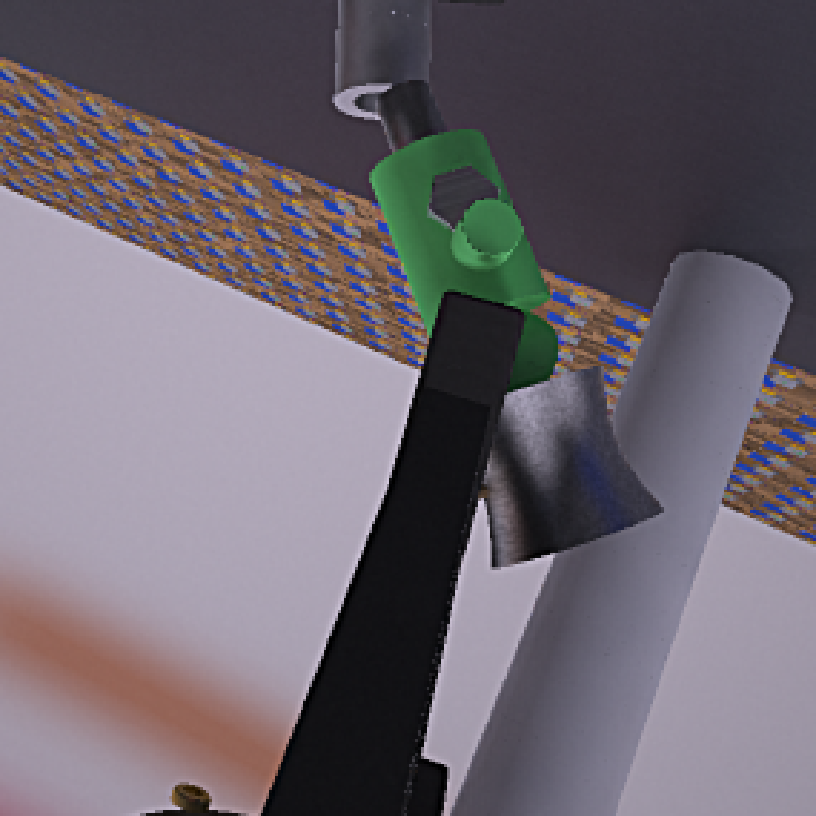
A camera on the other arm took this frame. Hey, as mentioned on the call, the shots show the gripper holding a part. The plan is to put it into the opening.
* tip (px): x=401, y=94
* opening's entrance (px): x=381, y=102
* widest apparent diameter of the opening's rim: 56 px
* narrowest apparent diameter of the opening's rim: 21 px
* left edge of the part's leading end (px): x=374, y=103
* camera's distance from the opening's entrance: 13.5 cm
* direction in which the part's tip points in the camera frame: [-0.31, -0.90, 0.31]
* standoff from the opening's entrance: 2 mm
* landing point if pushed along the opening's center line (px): x=401, y=82
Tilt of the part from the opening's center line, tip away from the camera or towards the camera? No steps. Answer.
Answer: away
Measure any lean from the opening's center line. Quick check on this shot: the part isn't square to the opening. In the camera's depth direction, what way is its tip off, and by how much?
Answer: Away from the camera, 2.2°
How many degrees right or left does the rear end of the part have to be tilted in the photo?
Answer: 21.0° left.
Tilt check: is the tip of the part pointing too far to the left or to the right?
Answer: left
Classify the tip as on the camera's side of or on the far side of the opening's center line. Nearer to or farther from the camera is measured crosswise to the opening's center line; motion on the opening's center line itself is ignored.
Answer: camera's side
